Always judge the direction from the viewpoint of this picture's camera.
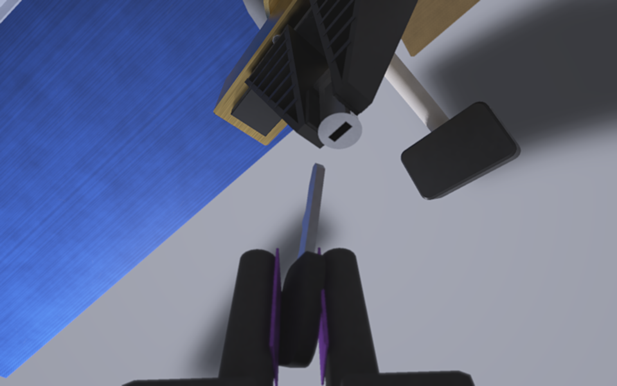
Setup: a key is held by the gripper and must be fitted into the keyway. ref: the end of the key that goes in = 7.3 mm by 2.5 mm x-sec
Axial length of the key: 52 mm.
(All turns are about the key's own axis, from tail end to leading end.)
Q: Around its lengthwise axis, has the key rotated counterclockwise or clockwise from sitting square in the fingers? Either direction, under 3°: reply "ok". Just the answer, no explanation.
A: Clockwise
